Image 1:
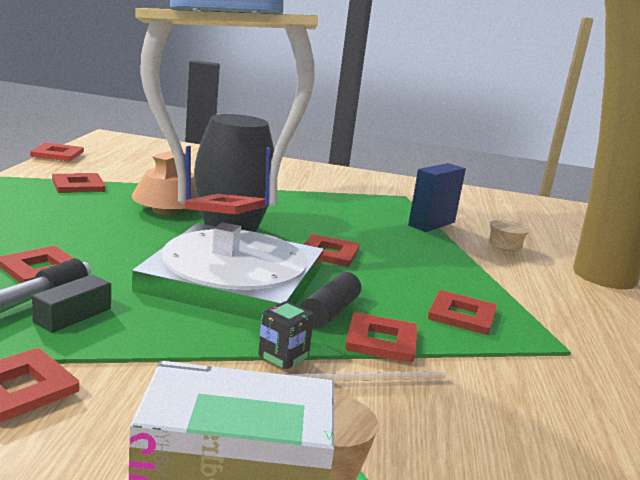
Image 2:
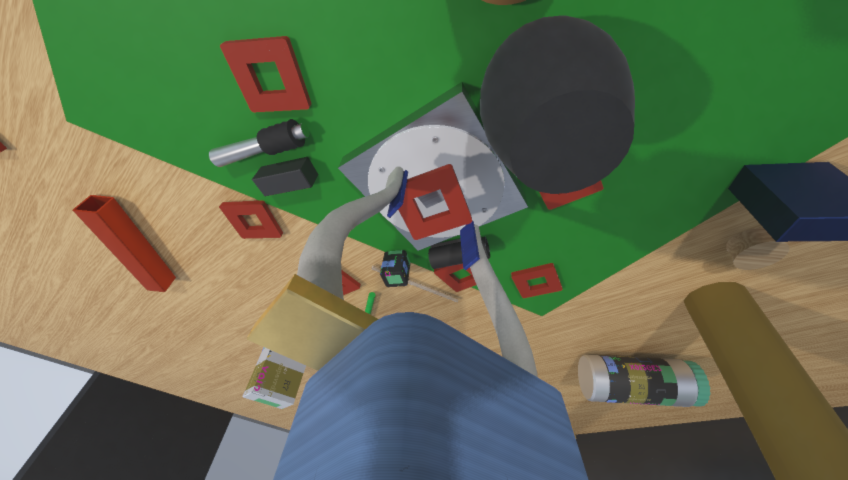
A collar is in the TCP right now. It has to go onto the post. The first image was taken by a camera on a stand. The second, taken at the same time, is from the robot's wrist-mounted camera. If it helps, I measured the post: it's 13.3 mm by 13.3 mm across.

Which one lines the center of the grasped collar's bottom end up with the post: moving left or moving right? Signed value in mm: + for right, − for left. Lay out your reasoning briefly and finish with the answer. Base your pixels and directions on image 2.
Leading end at (431, 202), post at (429, 197)
Gap along the axis ≈ 11.2 mm
Pushed straight on, it lands at (432, 190)
Its miss has a component of 2.4 px right
Scale that way ≈ 1.62 px/mm
Offset = 2.4 / 1.62 = 1.5 mm
=> -1.5
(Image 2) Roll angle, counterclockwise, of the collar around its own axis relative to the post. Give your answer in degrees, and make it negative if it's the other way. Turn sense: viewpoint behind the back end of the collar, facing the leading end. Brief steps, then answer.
Across its leading end, its midline runs from (402, 212) to (462, 191)
Matched to the post, that would run from (405, 216) to (459, 186)
So it's rolled about 11° clockwise
=> -11
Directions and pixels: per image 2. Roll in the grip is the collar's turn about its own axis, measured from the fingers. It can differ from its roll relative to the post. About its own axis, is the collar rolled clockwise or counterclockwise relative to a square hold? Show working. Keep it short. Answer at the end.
Across its leading end, its midline runs from (402, 212) to (462, 191)
Square in the fingers, that would run from (411, 222) to (453, 179)
So it's rolled about 28° clockwise
=> Clockwise
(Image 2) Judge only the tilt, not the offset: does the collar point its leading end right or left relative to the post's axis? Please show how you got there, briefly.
Leading end at (431, 202)
10 mm back along its center line: (431, 210)
If it were straight, that would be at (430, 213)
The difference has a component of 0.6 px right
At about 1.77 px/mm, that's 0.6 / 1.77 = 0.3 mm
Its back end leans asin(0.3 / 10) = 2° that way, so its leading end points left
=> Left
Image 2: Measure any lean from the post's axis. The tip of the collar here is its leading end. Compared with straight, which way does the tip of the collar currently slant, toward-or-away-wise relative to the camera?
Away from the camera
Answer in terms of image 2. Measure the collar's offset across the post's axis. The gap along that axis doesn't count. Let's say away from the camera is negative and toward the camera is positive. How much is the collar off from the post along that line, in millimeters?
+5.8 mm
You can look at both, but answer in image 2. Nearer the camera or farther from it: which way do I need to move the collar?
Farther from it.
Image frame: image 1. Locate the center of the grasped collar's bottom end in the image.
(226, 207)
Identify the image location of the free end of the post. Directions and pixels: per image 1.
(227, 227)
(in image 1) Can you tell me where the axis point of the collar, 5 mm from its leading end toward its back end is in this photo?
(226, 199)
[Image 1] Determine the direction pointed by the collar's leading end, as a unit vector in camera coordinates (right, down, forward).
[-0.03, 0.98, 0.19]
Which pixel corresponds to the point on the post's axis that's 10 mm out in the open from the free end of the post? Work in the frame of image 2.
(428, 207)
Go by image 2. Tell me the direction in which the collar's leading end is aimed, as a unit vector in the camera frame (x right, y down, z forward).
[0.03, -0.59, 0.81]
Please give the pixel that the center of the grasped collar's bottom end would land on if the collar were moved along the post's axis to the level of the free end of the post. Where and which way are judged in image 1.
(224, 224)
